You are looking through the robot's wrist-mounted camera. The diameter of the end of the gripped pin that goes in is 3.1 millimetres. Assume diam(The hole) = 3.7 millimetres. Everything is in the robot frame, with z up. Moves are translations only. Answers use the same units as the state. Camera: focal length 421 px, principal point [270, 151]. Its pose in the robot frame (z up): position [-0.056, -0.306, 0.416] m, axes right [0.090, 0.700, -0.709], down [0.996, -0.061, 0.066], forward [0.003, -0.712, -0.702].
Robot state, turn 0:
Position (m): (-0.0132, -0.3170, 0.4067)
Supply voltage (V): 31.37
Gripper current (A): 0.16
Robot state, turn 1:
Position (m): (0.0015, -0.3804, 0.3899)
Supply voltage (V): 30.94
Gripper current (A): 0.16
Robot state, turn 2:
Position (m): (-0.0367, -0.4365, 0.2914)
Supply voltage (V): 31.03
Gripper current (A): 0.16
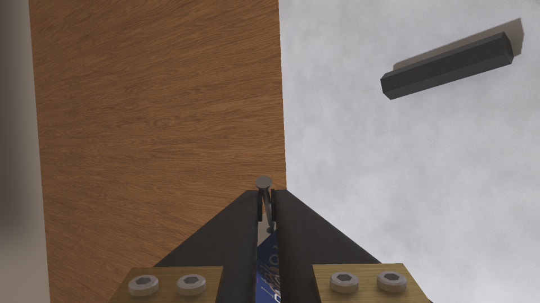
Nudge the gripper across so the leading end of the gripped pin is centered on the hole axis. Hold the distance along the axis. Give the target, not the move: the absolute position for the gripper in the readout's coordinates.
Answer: (-0.0384, -0.4383, 0.2910)
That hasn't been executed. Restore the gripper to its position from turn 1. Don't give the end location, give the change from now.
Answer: (0.0382, 0.0561, 0.0985)
